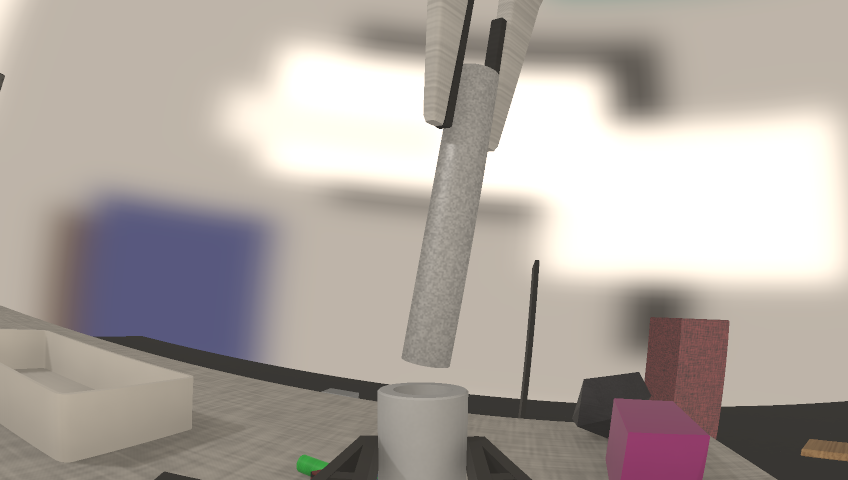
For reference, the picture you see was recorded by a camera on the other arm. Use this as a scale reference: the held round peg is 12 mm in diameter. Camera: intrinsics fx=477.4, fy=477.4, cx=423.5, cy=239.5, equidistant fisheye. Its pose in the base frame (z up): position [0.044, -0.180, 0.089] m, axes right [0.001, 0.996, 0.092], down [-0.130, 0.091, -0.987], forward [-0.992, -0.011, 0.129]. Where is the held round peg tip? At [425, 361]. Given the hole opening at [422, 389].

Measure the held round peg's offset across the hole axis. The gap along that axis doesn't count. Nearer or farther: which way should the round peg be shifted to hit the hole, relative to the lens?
Nearer
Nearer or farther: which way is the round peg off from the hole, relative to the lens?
Farther
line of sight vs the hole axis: 80°
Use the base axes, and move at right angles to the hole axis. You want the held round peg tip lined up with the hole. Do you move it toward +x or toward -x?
+x
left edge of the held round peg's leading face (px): [401, 357]
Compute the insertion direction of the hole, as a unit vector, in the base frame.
[0.00, 0.08, -1.00]
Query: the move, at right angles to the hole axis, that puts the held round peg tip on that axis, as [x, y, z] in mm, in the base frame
[15.1, -0.6, -0.1]
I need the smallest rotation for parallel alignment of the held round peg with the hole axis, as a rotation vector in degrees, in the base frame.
[10, -3, 0]
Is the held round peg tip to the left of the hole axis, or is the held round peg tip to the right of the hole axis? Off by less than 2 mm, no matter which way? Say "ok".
ok
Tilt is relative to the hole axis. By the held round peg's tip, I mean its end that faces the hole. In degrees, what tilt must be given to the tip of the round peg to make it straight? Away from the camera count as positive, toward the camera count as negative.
-3°
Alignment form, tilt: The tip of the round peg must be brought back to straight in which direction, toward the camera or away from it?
The tip must be brought back 3° toward the camera.
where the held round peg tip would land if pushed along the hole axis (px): [425, 378]
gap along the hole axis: 4.1 mm
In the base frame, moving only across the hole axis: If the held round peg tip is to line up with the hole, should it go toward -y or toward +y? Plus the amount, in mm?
-y, 0.6 mm
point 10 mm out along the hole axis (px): [423, 343]
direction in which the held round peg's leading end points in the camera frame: [-0.18, 0.98, -0.08]
